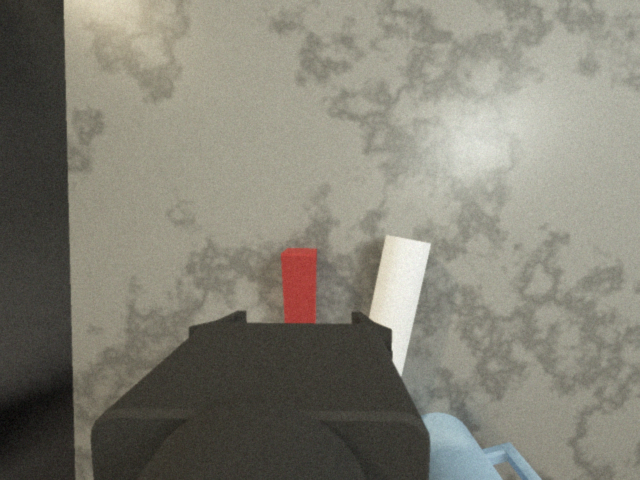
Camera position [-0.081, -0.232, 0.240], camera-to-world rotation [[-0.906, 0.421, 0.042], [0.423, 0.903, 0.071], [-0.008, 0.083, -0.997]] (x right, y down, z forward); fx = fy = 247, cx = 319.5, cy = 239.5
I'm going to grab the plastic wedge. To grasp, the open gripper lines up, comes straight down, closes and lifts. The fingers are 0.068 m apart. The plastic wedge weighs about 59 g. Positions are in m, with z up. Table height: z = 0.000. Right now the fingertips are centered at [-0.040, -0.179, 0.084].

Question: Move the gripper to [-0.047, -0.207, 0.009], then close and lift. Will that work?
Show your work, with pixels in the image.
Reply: Open fingertips: [264, 258] and [336, 259]
Their height above the table: 0.009 m
Way in: clear.
The fingers overlap it by 0.030 m from their tips.
Width at the pads: 0.028 m
Once gripped, the pads press on it head-on.
Weight: about 59 g
Center of mass: [300, 290], 0.029 m horizontally from the middle of where it's gripped
The pads can hold that.
Answer: Yes.
